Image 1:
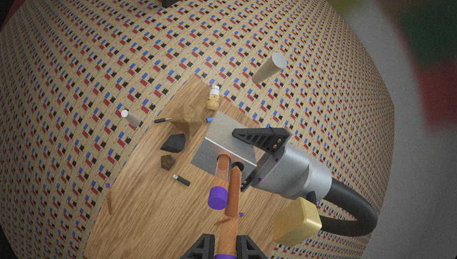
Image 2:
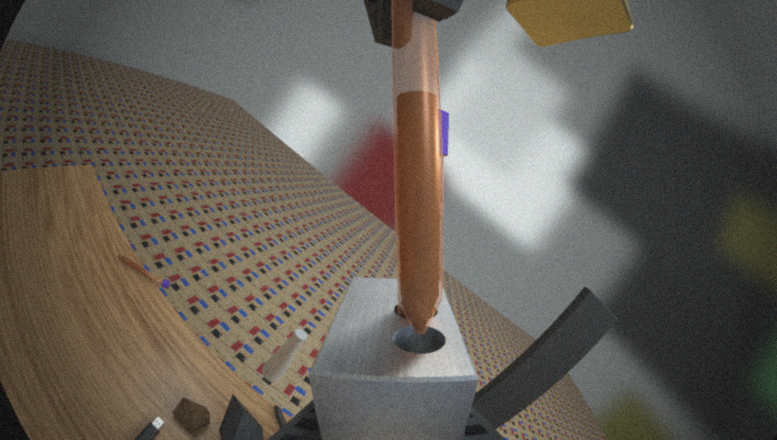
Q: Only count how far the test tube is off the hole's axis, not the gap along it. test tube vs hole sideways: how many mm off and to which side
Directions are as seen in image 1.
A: 1.2 mm, left
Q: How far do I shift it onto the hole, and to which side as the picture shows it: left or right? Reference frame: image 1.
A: 1.2 mm to the right
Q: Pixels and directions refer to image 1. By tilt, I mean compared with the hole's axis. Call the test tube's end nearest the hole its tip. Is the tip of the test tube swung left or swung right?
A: It's swung right.
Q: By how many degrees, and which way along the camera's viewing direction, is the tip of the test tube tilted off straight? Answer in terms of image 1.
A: 2° toward the camera
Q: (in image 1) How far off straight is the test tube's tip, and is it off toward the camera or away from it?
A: 2°, toward the camera
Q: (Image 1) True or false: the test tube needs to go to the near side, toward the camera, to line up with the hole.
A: False
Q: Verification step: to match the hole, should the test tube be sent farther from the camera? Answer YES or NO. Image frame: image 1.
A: YES
